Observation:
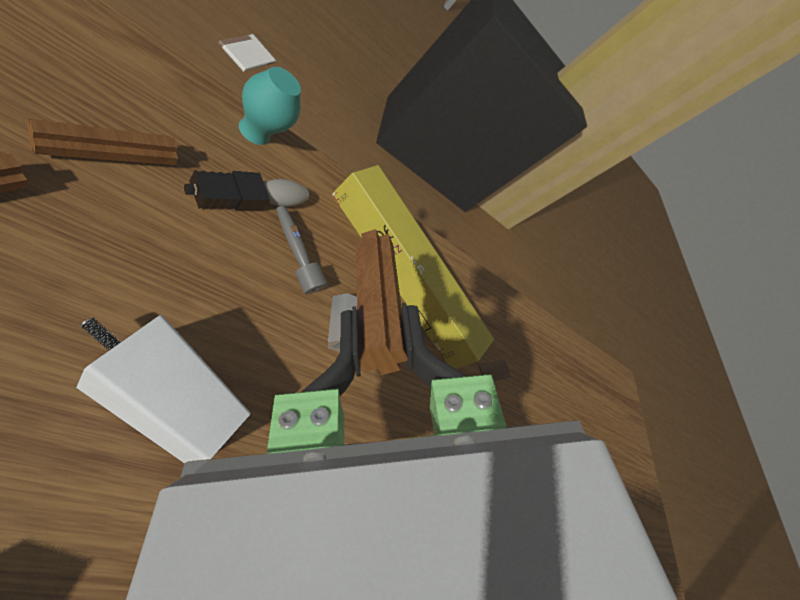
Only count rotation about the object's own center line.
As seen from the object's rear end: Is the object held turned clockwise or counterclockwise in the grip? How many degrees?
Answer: counterclockwise, 16°

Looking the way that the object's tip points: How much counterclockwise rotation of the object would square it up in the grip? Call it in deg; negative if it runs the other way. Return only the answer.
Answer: -16
